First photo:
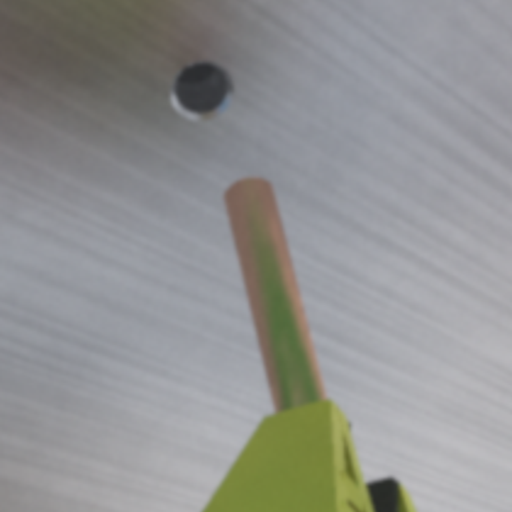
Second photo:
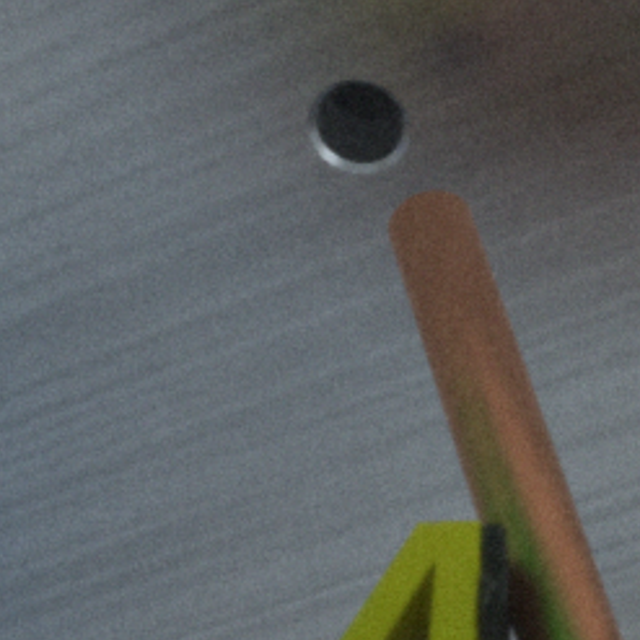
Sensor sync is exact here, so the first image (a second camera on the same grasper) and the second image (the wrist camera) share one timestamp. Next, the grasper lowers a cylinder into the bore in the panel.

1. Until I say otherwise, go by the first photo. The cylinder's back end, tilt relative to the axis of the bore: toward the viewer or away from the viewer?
away
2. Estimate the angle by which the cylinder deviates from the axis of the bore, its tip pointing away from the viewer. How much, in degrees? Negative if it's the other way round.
-17
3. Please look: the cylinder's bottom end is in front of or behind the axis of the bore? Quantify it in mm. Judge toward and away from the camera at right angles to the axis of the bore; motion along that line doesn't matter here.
behind, 4.5 mm
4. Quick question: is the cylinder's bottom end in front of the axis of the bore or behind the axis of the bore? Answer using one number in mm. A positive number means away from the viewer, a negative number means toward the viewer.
4.5
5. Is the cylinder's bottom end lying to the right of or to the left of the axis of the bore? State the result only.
right
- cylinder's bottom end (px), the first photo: (247, 191)
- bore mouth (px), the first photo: (202, 91)
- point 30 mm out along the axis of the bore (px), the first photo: (275, 309)
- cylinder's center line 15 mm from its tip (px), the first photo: (283, 336)
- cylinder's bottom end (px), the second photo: (429, 221)
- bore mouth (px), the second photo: (359, 127)
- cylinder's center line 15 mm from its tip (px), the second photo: (494, 416)
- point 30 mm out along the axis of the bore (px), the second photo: (304, 452)
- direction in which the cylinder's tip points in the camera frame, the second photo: [-0.26, -0.79, 0.55]
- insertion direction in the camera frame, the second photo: [0.00, -0.72, 0.69]
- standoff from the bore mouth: 9.7 mm
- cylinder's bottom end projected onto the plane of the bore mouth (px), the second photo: (439, 130)
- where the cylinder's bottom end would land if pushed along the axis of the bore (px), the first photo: (226, 129)
